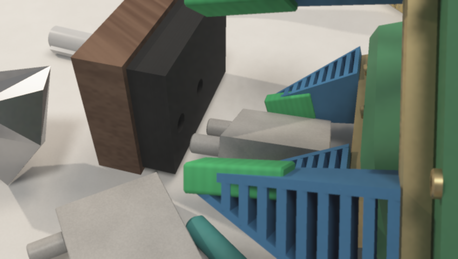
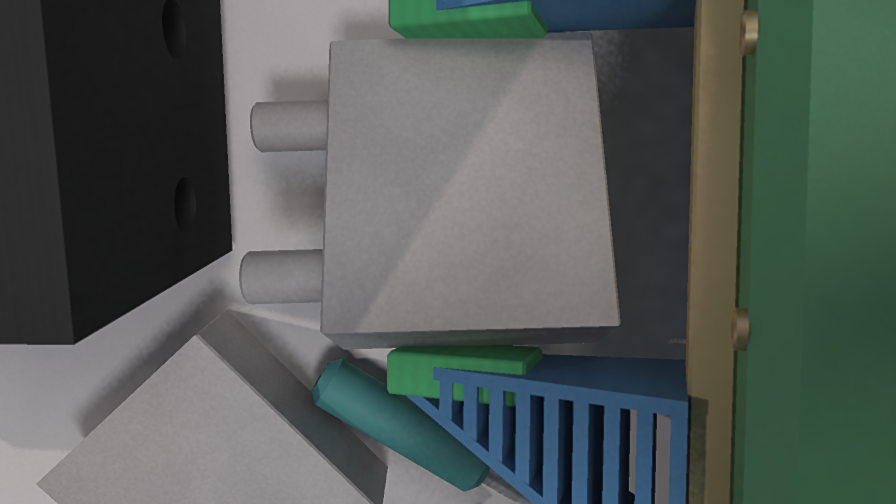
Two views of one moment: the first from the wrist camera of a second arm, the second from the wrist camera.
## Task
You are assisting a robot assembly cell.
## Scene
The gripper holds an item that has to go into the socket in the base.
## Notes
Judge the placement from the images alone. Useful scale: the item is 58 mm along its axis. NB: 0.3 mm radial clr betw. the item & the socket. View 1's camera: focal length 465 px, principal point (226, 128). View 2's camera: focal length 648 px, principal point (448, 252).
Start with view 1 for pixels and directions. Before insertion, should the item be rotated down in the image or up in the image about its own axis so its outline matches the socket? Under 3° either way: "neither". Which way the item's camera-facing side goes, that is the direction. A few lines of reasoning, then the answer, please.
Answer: Across its leading end, its midline runs from (200, 142) to (201, 125)
Matched to the socket, that would run from (201, 140) to (200, 127)
So it's rolled about 27° up in the image
So: Down
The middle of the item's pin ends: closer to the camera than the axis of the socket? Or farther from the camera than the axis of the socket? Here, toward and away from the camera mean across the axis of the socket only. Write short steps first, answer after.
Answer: View 1: leading end at (200, 134), socket at (190, 104)
View 2: leading end at (251, 200), socket at (180, 119)
Let g be the gap along the axis, d the offset away from view 1's camera, and s the offset downward in view 1
s ≈ 12.9 mm
In view 1 it looks 7.2 mm out along the axis: 0.96 g + 0.28 d - 0.01 s = 7.2
In view 2 it looks 13.3 mm across the axis (down is positive): -0.71 d + 0.7 s = 13.3
Solving: g = 9.4 mm, d = -6.0 mm
So: Closer
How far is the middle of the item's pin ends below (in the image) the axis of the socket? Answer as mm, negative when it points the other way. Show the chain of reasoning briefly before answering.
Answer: Leading end at (200, 134), socket at (190, 104)
Gap along the axis ≈ 9.3 mm
Pushed straight in, it lands at (182, 130)
Its miss has a component of 27.2 px down in the image
Scale that way ≈ 2.1 px/mm
Offset = 27.2 / 2.1 = 13.0 mm
So: 13.0
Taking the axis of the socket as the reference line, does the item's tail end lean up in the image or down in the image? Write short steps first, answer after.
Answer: Leading end at (200, 134)
50 mm back along its center line: (308, 150)
If it were straight, that would be at (307, 156)
The difference has a component of 6.1 px up in the image
At about 2.24 px/mm, that's 6.1 / 2.24 = 2.7 mm
Its tail end leans asin(2.7 / 50) = 3° that way, so its leading end points down in the image
So: Up
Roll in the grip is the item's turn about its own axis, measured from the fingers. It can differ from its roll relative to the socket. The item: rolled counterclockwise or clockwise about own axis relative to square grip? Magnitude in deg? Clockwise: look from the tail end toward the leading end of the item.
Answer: Clockwise, 19°
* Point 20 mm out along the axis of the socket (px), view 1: (230, 112)
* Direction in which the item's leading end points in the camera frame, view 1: [-0.97, -0.14, 0.19]
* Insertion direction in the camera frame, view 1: [-0.96, -0.20, 0.20]
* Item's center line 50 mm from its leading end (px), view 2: (545, 191)
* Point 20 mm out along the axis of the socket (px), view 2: (306, 121)
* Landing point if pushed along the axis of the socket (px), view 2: (196, 199)
